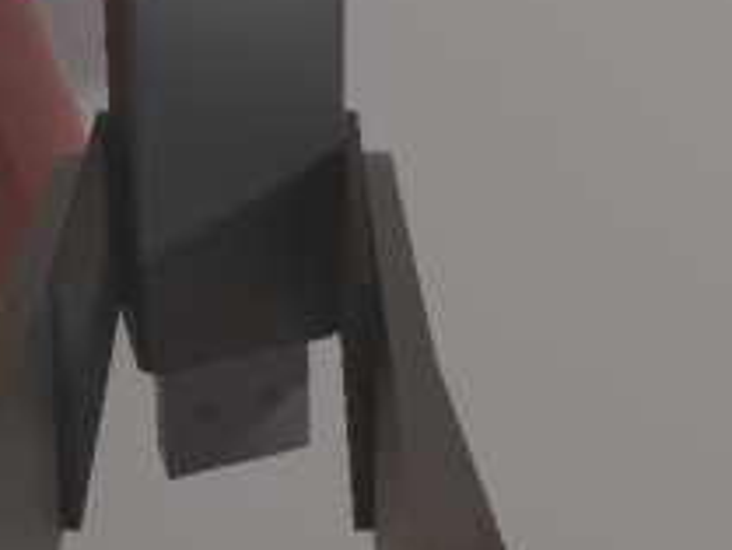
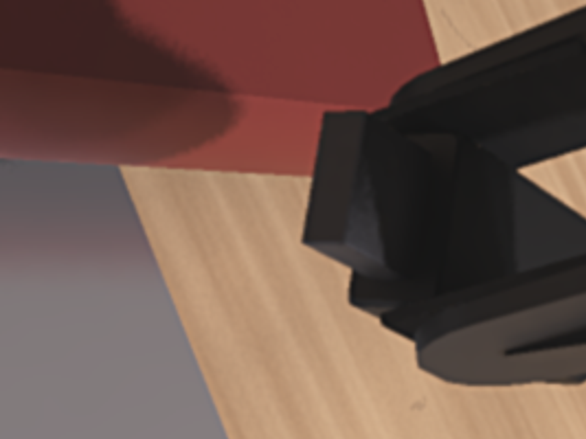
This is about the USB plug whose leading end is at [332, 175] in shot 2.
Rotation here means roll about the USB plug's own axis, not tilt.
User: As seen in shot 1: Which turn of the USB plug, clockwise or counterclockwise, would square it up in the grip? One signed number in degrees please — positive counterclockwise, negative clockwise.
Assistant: -17
